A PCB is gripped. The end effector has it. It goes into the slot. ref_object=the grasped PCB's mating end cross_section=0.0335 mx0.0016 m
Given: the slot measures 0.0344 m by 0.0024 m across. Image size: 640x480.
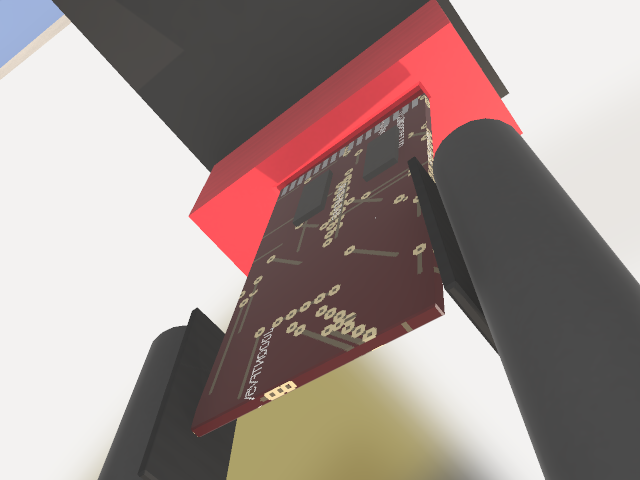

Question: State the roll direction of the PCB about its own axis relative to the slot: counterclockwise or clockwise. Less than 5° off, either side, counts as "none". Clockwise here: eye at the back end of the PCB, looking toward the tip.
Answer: none
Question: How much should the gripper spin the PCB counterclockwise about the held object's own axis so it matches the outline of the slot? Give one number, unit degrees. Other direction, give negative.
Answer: 0
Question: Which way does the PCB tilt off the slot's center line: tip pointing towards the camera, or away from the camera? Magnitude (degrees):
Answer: towards, 2°
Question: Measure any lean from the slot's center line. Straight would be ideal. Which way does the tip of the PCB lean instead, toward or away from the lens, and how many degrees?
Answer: Toward the lens, 2°
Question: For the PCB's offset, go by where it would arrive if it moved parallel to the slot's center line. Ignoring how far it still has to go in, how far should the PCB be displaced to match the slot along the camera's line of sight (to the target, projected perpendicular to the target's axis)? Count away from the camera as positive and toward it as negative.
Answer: +0.8 mm
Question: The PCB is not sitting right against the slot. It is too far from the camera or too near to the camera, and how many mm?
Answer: Too near to the camera, by 0.8 mm.
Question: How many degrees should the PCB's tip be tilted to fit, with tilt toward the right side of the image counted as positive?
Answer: -4°
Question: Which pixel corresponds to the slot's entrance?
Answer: (347, 144)
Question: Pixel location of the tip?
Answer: (351, 146)
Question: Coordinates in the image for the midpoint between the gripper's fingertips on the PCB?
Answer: (320, 266)
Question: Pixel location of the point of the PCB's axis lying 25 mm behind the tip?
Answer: (337, 211)
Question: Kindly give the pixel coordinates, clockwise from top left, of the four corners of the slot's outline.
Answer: (275, 188), (418, 86), (426, 96), (283, 197)
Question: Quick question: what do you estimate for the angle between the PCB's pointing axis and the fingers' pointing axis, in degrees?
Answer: 7°
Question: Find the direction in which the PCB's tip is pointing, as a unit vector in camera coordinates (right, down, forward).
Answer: [0.12, -0.52, 0.84]
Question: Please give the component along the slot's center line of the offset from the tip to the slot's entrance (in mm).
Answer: 3.4 mm
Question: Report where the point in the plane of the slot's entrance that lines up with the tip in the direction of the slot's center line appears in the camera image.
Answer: (351, 140)
